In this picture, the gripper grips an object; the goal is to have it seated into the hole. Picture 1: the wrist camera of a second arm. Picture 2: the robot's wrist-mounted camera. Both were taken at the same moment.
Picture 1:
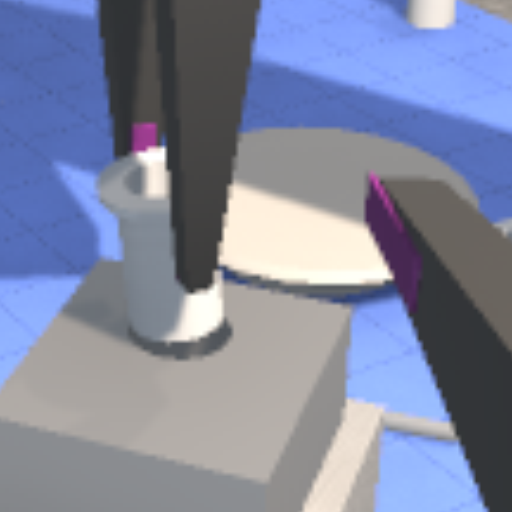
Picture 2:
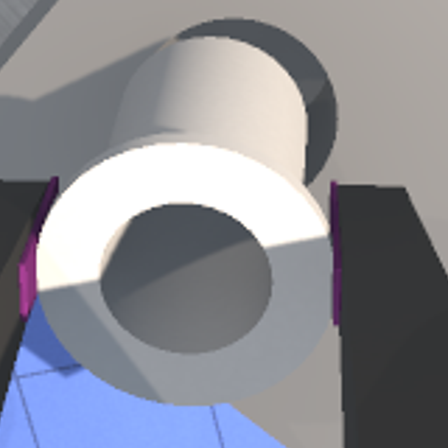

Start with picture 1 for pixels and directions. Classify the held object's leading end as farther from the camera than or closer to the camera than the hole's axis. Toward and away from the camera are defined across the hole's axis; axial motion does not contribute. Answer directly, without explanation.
Farther
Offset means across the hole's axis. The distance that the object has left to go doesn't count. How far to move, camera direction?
1.9 mm toward the camera.
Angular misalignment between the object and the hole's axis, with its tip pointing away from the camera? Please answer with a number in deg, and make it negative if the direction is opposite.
1
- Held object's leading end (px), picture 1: (176, 316)
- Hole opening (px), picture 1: (179, 330)
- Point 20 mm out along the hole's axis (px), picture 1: (181, 240)
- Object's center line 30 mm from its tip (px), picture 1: (161, 180)
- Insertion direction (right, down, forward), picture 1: [0.03, 0.88, 0.48]
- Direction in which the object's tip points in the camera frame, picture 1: [0.13, 0.87, 0.47]
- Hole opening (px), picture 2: (234, 118)
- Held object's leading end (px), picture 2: (212, 124)
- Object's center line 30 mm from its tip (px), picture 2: (186, 278)
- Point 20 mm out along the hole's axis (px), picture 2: (226, 191)
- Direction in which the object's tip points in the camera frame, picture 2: [0.04, -0.46, 0.89]
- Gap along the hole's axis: 2.0 mm
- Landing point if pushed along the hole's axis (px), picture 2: (213, 118)
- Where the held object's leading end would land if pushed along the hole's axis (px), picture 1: (175, 324)
